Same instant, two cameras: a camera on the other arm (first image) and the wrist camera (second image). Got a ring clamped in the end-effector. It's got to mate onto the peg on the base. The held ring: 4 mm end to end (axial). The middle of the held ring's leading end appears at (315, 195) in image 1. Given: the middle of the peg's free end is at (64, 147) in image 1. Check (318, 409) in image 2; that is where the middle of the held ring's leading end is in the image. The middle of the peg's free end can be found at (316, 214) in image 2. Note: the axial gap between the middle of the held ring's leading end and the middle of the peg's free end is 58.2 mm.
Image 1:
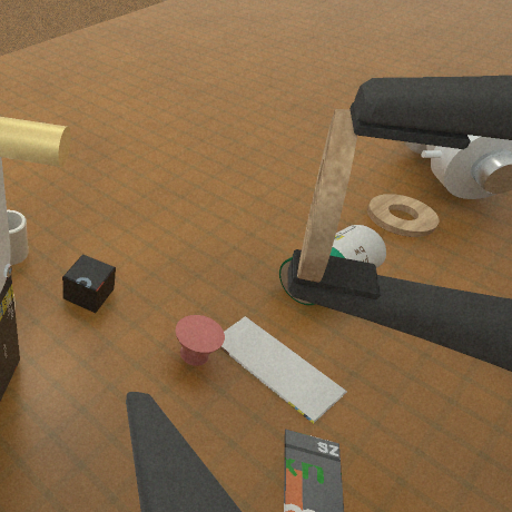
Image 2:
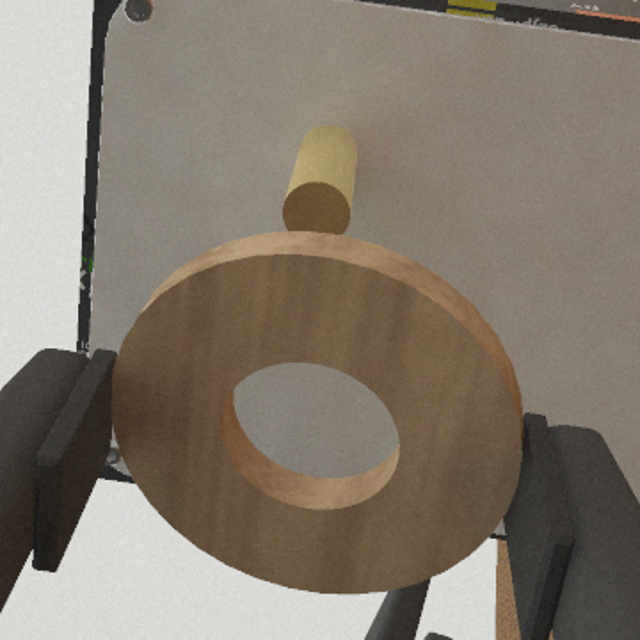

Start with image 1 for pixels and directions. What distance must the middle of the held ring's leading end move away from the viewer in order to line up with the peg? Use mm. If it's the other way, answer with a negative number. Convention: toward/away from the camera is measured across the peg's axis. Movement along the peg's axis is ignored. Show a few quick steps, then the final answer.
Image 1: leading end at (315, 195), peg at (64, 147)
Image 2: leading end at (318, 409), peg at (316, 214)
Let g be the gap along the axis, d the offset away from image 1's camera, and s the offset downward in image 1
s ≈ 1.9 mm
In image 1 it looks 57.3 mm out along the axis: 0.96 g + 0.27 d = 57.3
In image 2 it looks 17.9 mm out along the axis: 0.35 g - 0.82 d + 0.45 s = 17.9
Solving: g = 58.5 mm, d = 4.2 mm
So: -4.2
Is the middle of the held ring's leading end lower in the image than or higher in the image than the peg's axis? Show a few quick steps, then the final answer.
Leading end at (315, 195), peg at (64, 147)
Gap along the axis ≈ 58.2 mm
Pushed straight on, it lands at (68, 155)
Its miss has a component of 7.7 px toward the bottom of the picture
Scale that way ≈ 4.11 px/mm
Offset = 7.7 / 4.11 = 1.9 mm
So: Lower
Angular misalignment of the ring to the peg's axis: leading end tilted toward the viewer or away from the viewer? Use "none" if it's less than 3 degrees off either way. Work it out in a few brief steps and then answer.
Leading end at (315, 195)
10 mm back along its center line: (365, 202)
If it were straight, that would be at (364, 203)
The difference has a component of 2.1 px toward the viewer
At about 1.34 px/mm, that's 2.1 / 1.34 = 1.6 mm
Its rear end leans asin(1.6 / 10) = 9° that way, so its leading end points away from the viewer
So: Away
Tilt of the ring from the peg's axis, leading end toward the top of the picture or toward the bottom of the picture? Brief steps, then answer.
Leading end at (315, 195)
10 mm back along its center line: (365, 202)
If it were straight, that would be at (364, 203)
The difference has a component of 1.4 px toward the top of the picture
At about 4.7 px/mm, that's 1.4 / 4.7 = 0.3 mm
Its rear end leans asin(0.3 / 10) = 2° that way, so its leading end points toward the bottom of the picture
So: Down
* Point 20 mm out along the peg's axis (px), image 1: (145, 160)
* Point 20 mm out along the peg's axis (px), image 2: (305, 268)
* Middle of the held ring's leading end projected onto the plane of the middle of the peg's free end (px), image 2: (345, 200)
